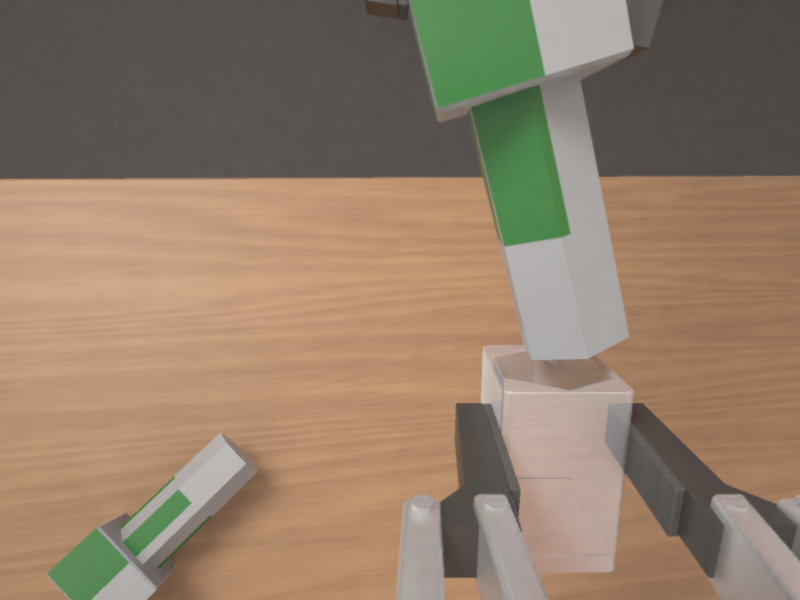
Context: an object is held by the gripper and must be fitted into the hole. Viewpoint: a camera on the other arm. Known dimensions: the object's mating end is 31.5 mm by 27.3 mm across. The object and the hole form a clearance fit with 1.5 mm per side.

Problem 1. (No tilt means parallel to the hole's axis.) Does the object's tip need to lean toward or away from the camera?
It needs to lean toward the camera.

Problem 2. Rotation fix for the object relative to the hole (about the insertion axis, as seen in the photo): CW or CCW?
CCW

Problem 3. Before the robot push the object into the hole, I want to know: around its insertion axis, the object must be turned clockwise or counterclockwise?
Counterclockwise

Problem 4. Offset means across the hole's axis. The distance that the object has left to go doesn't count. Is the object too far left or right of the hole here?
right

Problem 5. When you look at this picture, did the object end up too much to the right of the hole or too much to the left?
right

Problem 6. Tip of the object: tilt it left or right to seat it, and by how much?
Left by 15°

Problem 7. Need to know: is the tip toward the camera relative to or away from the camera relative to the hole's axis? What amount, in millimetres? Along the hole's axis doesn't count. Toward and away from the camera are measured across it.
Away, 3.1 mm

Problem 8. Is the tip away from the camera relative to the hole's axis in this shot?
Yes
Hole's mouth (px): (550, 365)
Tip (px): (572, 339)
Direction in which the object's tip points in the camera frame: [0.27, 0.93, 0.23]
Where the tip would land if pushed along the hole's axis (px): (570, 364)
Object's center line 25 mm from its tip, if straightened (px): (579, 254)
